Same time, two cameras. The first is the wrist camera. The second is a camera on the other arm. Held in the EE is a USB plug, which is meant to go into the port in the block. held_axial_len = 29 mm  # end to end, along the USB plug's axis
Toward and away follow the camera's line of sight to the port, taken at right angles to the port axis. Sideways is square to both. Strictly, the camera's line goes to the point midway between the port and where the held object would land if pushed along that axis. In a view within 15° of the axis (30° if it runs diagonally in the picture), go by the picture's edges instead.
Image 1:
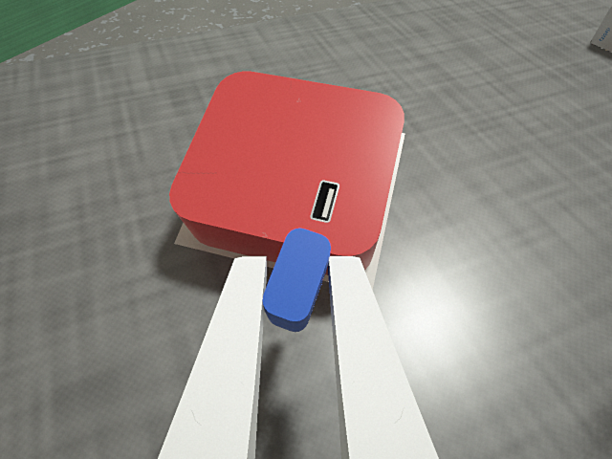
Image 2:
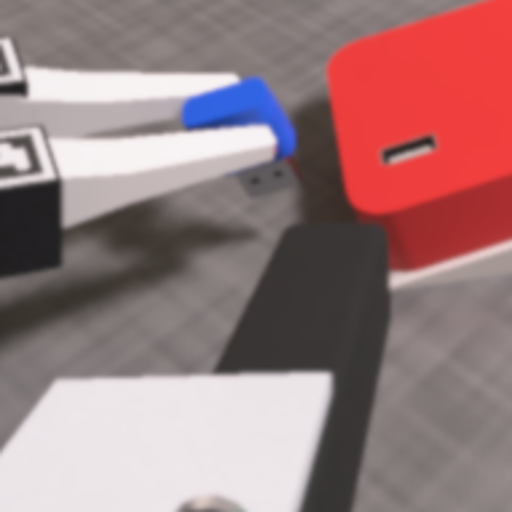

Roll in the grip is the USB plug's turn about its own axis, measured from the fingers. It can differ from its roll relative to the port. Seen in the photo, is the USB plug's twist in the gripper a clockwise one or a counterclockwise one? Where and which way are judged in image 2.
It's a clockwise twist.
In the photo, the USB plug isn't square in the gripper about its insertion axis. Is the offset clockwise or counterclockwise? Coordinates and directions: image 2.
Clockwise
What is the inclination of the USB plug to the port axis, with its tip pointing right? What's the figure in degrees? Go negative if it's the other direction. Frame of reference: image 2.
4
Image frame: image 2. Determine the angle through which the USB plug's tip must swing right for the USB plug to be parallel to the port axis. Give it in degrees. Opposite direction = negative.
-4
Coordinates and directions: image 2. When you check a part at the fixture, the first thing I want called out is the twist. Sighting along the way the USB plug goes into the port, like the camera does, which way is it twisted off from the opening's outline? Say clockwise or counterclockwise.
clockwise
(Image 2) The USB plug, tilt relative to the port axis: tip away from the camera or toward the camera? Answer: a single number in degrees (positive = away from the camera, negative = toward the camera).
4
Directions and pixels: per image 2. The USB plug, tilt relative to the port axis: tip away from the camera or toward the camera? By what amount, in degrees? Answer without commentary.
away, 4°
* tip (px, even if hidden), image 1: (297, 299)
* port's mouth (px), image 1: (325, 200)
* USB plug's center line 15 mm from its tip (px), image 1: (297, 287)
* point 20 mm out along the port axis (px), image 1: (324, 163)
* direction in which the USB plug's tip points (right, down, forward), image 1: [-0.01, 0.34, 0.94]
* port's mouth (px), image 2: (408, 149)
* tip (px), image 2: (276, 185)
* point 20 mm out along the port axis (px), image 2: (384, 85)
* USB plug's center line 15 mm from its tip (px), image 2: (249, 143)
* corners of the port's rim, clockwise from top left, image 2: (381, 150), (432, 134), (436, 148), (384, 164)
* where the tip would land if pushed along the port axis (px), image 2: (279, 191)
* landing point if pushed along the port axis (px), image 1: (298, 301)
